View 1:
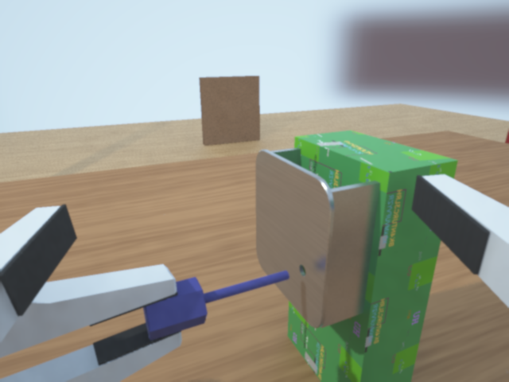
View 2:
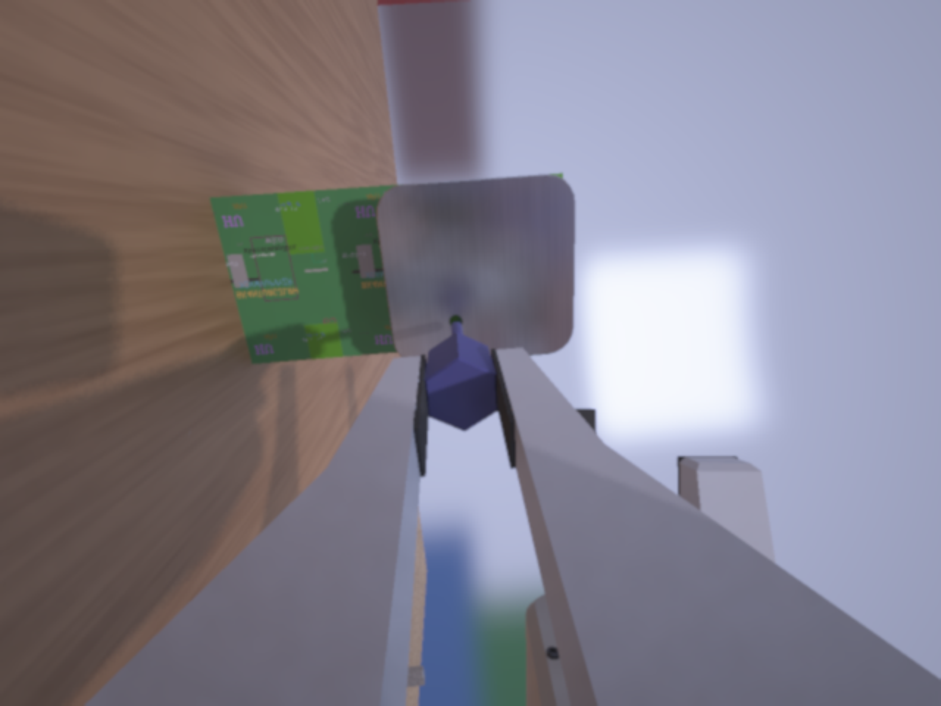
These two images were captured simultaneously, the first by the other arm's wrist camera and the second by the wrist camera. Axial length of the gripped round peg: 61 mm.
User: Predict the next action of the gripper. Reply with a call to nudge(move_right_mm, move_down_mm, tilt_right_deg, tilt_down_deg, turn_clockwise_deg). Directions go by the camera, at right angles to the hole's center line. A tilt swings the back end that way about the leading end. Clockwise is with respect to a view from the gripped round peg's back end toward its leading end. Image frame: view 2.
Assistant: nudge(0.0, -0.1, 0, 0, 0)
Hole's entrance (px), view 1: (302, 270)
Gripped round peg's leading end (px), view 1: (287, 274)
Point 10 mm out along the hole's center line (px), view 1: (283, 275)
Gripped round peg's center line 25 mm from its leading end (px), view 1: (234, 289)
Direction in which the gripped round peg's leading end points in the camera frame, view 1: [0.91, -0.16, 0.39]
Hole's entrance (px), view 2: (455, 321)
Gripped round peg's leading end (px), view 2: (456, 327)
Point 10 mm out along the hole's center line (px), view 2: (456, 328)
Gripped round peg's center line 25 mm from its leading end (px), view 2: (458, 347)
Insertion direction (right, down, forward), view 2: [-0.05, -0.32, 0.95]
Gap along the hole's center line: 0.81 cm
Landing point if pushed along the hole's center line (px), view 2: (456, 321)
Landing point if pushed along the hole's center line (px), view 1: (302, 270)
